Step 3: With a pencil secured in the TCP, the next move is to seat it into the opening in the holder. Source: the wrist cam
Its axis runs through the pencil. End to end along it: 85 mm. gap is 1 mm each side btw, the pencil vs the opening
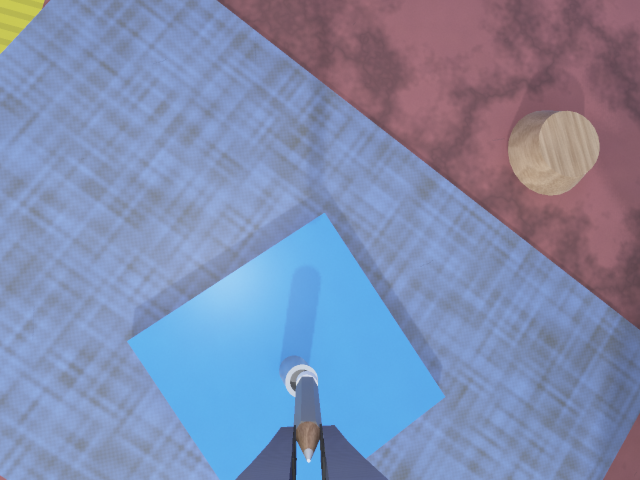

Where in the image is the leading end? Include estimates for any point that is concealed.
(306, 381)

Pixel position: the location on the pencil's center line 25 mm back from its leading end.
(307, 397)

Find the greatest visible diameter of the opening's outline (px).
24

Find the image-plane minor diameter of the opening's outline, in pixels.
23

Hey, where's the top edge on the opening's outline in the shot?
(301, 369)

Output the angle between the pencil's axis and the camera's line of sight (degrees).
14

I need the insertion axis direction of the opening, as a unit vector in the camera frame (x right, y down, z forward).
[-0.17, 0.09, 0.98]

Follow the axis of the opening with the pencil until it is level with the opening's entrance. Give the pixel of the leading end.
(300, 373)

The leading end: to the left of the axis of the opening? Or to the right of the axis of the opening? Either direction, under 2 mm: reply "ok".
ok

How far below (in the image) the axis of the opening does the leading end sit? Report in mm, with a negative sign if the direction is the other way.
-3.9

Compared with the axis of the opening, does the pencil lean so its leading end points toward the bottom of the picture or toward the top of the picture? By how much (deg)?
4 deg up

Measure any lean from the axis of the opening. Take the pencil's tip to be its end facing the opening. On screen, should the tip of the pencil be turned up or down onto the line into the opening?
down

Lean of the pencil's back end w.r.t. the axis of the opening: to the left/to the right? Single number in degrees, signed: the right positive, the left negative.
-8

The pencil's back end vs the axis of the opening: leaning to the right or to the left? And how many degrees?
8 deg left
